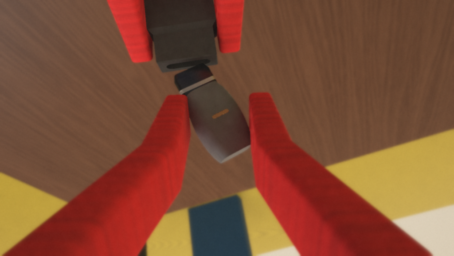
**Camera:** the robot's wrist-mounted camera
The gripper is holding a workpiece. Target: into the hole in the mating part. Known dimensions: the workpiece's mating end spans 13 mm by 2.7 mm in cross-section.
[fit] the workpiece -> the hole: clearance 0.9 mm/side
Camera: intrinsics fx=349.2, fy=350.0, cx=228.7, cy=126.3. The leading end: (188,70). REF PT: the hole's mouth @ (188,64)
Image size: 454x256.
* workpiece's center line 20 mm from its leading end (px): (217,121)
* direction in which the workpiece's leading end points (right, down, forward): [-0.49, -0.86, 0.17]
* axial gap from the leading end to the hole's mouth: 2 mm
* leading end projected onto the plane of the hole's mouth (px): (188,64)
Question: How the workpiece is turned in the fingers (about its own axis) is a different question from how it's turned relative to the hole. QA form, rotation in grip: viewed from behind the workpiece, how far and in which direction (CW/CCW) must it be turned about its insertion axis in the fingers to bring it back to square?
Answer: 11° CCW
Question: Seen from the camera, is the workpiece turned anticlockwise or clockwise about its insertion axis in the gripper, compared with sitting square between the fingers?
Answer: Clockwise
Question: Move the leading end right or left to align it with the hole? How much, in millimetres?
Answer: 0 mm
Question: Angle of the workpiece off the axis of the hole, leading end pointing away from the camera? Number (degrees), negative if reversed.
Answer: 2
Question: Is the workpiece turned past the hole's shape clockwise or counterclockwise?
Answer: clockwise
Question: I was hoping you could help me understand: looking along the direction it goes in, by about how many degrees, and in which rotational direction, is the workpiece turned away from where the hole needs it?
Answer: 11° clockwise
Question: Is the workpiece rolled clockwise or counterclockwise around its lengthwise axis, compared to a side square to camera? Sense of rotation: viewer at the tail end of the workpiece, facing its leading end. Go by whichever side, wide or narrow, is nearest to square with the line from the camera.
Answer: clockwise
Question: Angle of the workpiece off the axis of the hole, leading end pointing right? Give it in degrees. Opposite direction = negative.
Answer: -20
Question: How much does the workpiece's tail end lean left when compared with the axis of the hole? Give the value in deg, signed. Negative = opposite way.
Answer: -20
